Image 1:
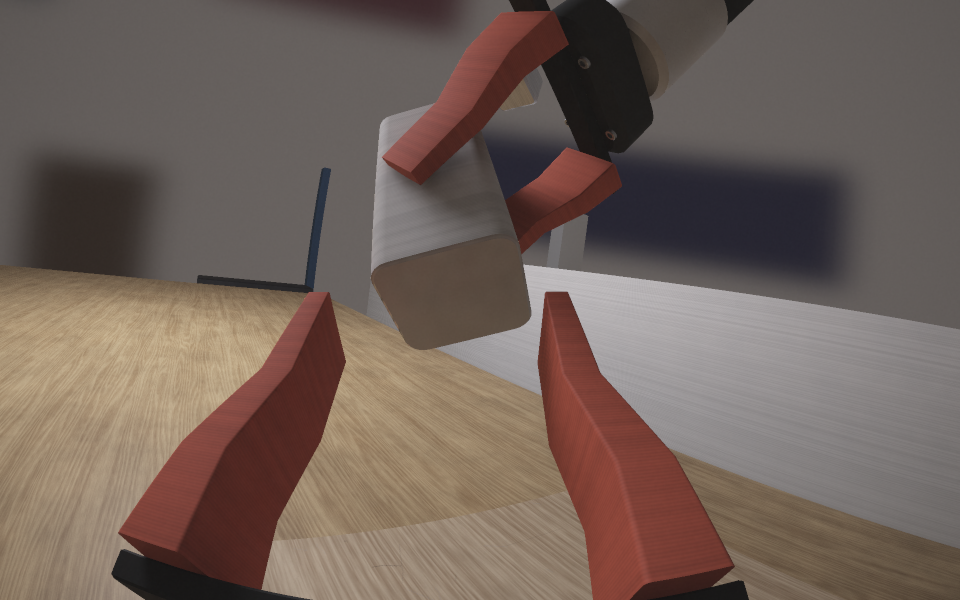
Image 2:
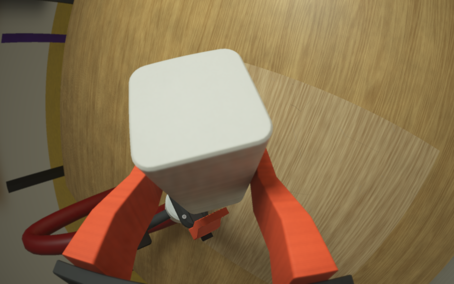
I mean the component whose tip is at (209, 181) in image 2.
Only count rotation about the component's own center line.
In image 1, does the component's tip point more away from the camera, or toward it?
Toward
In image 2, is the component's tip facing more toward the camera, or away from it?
Away
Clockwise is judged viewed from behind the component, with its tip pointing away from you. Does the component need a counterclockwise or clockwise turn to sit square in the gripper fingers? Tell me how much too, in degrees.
Clockwise, 16°
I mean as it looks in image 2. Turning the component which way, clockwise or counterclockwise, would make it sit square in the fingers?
Clockwise
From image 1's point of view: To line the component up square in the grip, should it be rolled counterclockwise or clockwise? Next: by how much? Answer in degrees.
Counterclockwise, 16°
